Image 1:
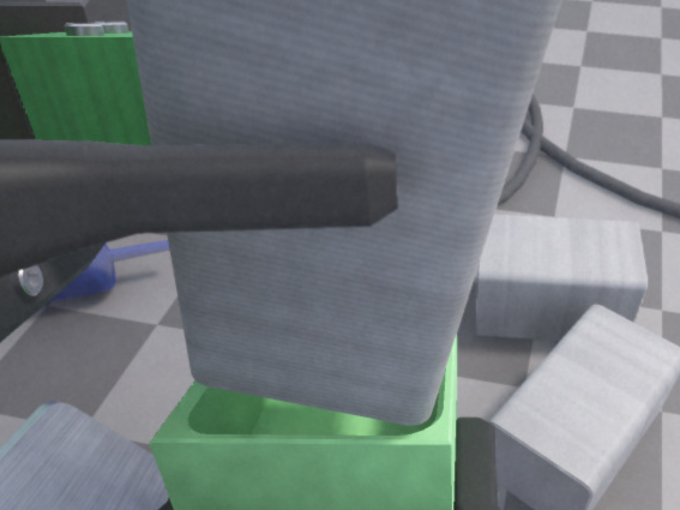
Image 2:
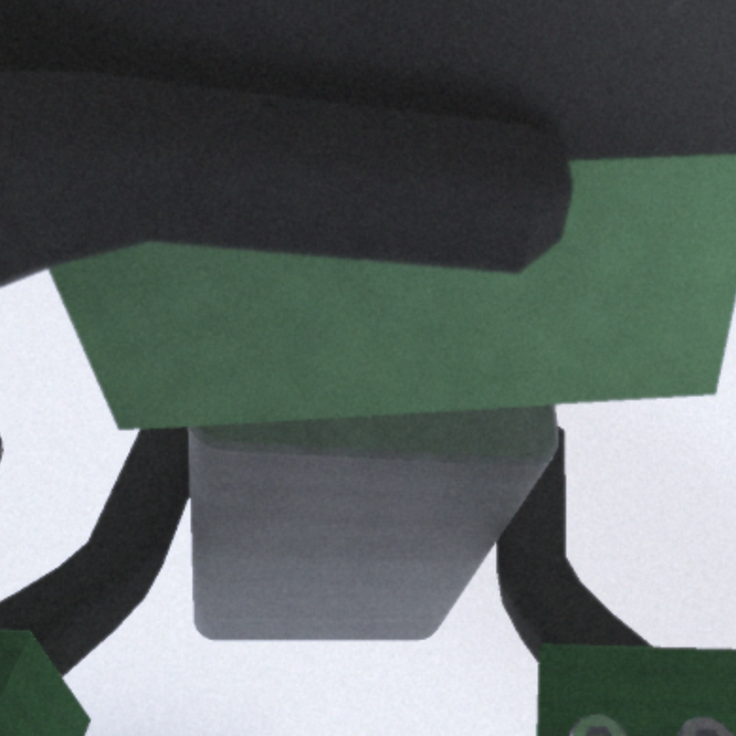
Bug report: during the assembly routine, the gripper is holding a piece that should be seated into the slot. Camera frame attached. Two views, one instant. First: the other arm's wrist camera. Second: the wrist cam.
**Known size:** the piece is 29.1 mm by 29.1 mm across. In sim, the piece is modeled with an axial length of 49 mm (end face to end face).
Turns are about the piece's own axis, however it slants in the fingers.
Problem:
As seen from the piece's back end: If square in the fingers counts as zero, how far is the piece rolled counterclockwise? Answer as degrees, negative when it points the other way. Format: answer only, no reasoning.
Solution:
-6.5
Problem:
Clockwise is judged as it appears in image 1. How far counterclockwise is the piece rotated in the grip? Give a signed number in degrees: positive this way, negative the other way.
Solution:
-6.5
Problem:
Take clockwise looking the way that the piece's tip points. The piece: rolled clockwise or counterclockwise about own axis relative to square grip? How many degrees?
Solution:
6.5° clockwise
